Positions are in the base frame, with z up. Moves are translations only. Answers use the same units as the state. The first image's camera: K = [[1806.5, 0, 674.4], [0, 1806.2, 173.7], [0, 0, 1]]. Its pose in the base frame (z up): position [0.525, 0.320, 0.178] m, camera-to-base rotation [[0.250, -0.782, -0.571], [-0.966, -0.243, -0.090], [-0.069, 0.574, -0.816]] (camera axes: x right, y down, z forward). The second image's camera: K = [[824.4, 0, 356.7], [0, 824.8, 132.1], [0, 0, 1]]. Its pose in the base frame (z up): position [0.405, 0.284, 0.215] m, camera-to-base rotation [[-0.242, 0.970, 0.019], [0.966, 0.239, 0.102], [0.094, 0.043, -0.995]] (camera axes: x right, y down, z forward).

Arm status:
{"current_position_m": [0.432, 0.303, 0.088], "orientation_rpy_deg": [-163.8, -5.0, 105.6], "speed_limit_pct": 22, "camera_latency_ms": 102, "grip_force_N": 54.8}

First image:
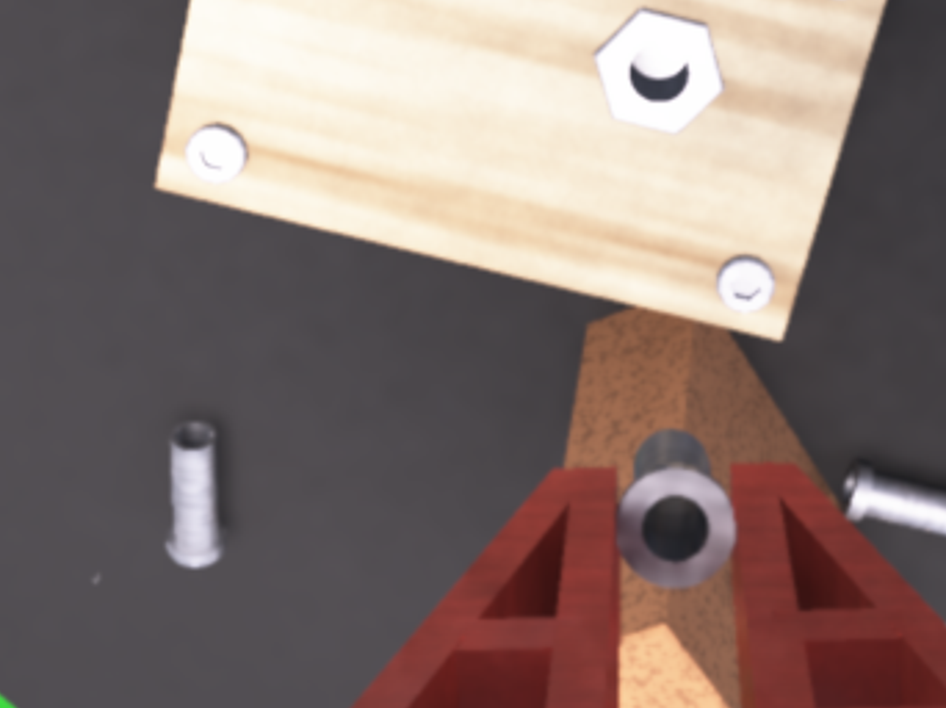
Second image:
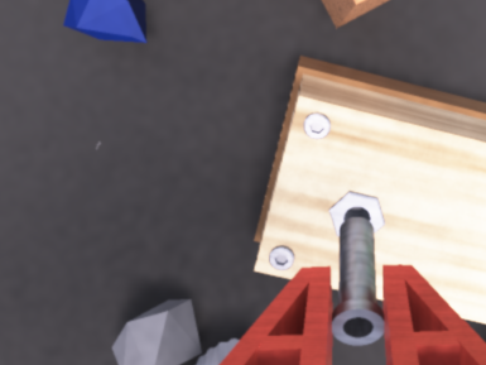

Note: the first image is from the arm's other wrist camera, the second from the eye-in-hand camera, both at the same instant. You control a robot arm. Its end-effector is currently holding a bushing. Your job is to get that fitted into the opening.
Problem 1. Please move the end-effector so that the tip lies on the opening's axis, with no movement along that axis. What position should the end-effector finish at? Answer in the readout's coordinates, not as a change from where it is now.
[0.451, 0.309, 0.082]
